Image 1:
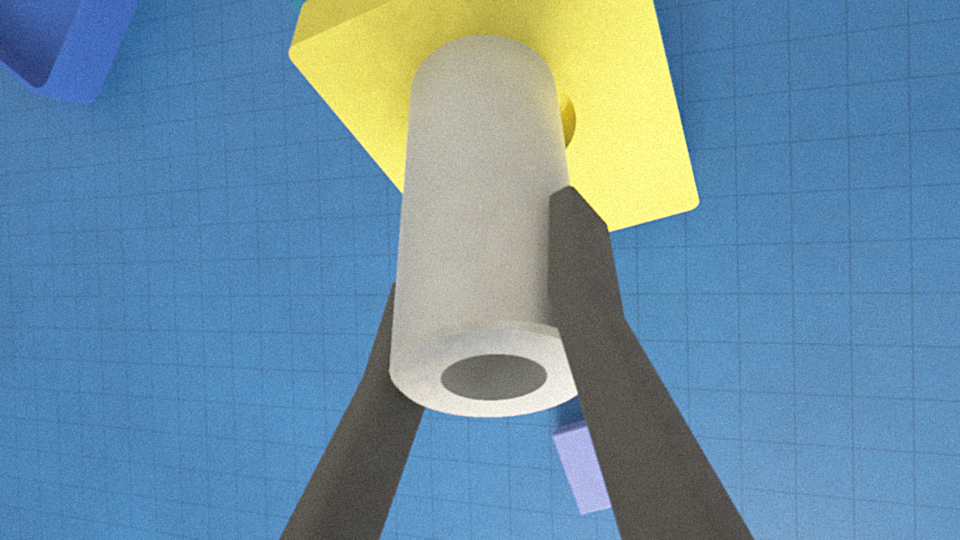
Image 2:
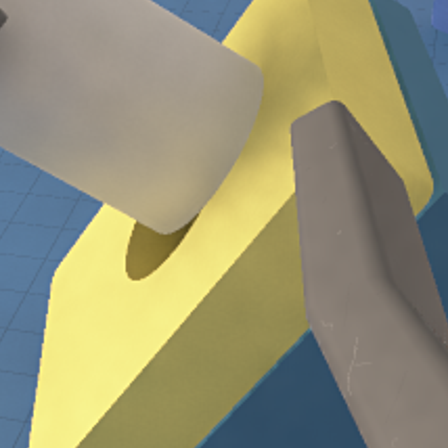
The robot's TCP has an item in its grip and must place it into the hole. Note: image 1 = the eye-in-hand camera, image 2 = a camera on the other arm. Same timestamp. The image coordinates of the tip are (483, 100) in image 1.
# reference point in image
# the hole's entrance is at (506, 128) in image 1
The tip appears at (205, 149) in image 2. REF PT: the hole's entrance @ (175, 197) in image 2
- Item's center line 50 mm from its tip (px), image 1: (489, 259)
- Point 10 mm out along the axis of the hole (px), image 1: (507, 155)
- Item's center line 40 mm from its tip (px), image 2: (25, 45)
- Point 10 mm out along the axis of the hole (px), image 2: (132, 173)
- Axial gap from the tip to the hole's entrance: 1 mm
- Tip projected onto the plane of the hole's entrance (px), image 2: (207, 150)
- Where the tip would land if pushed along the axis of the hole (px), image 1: (483, 99)

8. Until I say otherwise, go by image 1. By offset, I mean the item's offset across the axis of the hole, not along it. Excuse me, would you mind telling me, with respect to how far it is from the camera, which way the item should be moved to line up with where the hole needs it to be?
Farther from the camera

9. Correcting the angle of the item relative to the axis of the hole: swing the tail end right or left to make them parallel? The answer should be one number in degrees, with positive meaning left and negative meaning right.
1

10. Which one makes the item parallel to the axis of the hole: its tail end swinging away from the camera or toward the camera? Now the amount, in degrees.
Away, 1°
